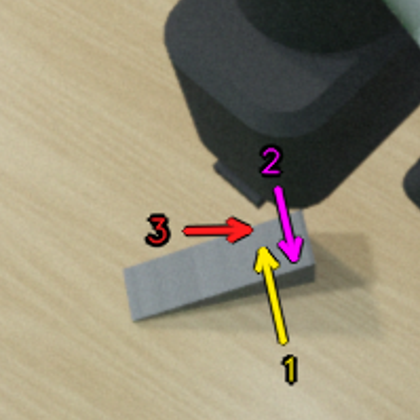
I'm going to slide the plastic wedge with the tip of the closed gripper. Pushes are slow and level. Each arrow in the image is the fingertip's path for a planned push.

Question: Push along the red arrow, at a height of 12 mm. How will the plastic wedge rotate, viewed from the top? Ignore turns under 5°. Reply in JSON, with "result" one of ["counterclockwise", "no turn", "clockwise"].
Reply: {"result": "no turn"}
